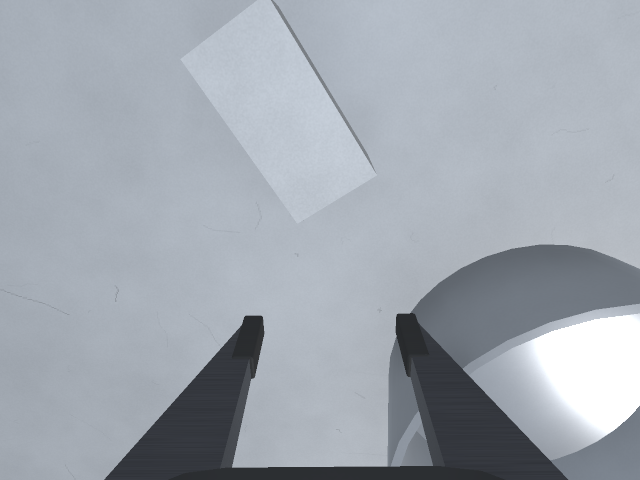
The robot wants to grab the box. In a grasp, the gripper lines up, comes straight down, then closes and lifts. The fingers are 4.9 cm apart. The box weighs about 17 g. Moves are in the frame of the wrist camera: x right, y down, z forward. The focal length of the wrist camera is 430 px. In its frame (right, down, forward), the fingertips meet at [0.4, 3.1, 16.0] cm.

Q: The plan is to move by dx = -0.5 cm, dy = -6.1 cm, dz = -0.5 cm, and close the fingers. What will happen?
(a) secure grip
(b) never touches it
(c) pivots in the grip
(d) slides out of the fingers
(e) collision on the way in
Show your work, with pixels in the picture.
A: Open fingertips: [247, 157] and [383, 154]
Their height above the table: 2.0 cm
Way in: clear.
The fingers overlap it by 1.4 cm from their tips.
Width at the pads: 4.1 cm
Once gripped, the pads press on it about 20° from head-on.
Weight: about 17 g
Center of mass: [287, 113], 1.7 cm horizontally from the middle of where it's gripped
The pads can hold that.
Answer: a

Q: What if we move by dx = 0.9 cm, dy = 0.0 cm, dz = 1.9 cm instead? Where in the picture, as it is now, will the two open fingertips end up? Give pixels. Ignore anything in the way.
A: [291, 315] and [409, 314]

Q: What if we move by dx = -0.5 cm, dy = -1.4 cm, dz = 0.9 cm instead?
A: [253, 284] and [377, 282]
